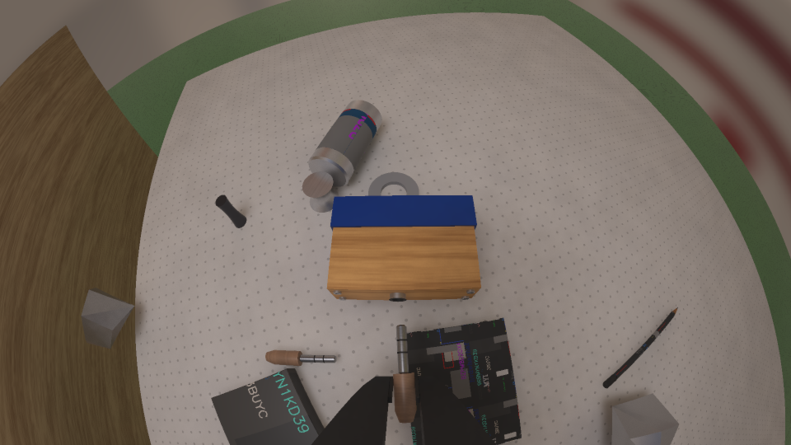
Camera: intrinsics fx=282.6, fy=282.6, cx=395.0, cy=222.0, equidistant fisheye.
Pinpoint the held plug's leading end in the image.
(401, 325)
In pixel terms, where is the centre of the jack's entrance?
(397, 299)
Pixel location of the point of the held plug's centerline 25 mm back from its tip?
(403, 365)
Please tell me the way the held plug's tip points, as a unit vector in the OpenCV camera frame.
[-0.05, -0.87, 0.50]
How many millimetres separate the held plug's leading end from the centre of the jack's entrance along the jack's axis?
16.1 mm
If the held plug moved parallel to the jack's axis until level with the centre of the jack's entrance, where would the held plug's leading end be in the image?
(401, 300)
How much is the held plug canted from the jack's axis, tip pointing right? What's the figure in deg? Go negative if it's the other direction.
-3.0
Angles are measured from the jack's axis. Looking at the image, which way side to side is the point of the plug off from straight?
Left
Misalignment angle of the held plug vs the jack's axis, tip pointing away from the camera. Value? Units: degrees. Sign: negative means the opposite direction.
+1.2
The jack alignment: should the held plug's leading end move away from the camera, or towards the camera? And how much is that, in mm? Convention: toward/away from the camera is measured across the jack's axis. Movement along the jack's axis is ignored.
Hard to tell from this view: somewhere between 6.0 mm towards and 7.0 mm away. I'd look again from closer, or from another side.
